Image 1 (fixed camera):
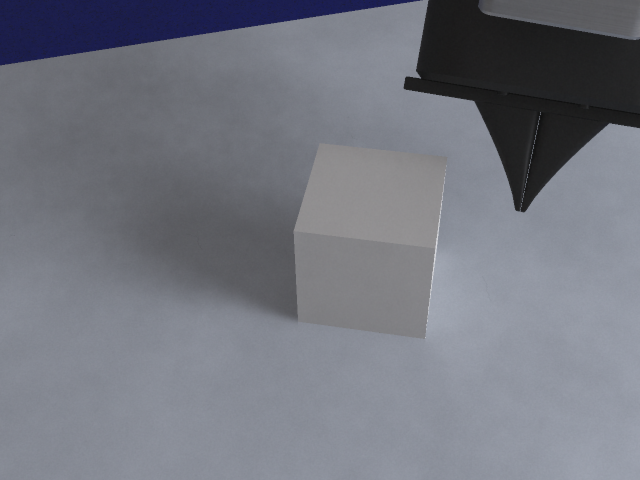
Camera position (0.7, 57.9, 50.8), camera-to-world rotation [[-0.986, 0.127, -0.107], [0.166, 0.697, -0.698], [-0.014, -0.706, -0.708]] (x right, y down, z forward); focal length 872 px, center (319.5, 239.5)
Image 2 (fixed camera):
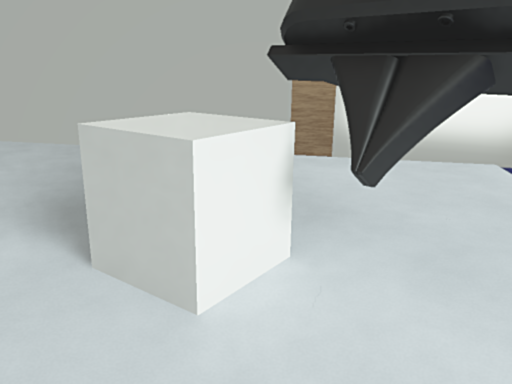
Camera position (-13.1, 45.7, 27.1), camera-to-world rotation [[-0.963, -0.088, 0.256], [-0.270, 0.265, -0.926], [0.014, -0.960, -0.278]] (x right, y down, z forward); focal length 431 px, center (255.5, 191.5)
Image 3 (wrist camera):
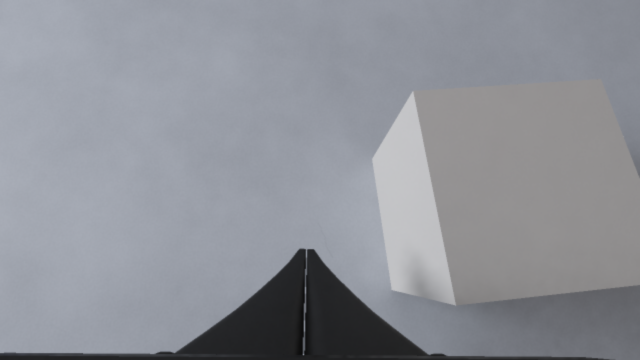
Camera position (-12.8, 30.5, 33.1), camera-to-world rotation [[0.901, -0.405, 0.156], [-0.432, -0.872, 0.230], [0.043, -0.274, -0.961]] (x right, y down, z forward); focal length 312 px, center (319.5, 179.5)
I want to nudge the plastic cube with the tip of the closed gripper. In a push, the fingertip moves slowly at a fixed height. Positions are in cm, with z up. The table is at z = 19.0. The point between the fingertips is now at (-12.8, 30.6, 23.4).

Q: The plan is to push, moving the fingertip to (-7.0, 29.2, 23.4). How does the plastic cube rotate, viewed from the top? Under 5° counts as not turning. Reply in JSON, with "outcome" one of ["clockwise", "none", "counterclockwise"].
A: {"outcome": "counterclockwise"}

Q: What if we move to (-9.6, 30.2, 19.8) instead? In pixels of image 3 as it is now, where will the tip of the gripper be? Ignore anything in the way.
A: (379, 241)

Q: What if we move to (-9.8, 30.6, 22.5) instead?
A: (384, 227)

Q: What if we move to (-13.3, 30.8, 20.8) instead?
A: (292, 267)

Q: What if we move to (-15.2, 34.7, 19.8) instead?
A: (212, 203)

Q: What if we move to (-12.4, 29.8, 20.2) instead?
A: (321, 281)
